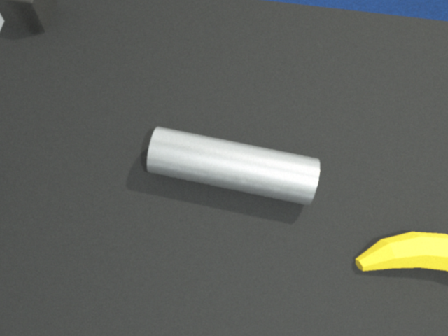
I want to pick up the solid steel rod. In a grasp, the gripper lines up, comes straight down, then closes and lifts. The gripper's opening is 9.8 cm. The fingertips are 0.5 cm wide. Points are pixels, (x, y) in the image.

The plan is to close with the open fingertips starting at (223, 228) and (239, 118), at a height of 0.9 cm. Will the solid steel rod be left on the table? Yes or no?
No
